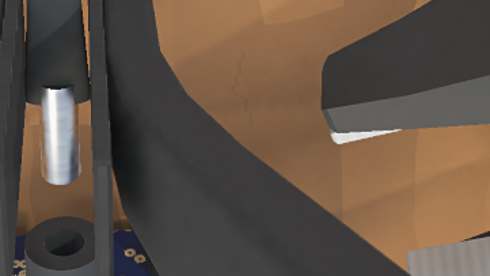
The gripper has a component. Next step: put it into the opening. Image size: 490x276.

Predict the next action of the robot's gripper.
It's lined up and straight, so guide it straight in.
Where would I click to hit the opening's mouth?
(64, 242)
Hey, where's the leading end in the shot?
(61, 173)
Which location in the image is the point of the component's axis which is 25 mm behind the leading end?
(54, 8)
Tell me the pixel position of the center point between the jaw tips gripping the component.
(56, 29)
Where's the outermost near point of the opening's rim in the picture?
(64, 256)
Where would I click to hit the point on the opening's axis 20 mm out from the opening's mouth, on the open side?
(59, 121)
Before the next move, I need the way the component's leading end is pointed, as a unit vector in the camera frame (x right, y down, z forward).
[0.01, 0.92, 0.40]
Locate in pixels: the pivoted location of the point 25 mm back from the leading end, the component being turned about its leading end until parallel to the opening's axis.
(54, 9)
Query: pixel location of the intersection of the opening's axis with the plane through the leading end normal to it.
(61, 173)
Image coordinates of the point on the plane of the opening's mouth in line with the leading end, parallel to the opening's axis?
(64, 242)
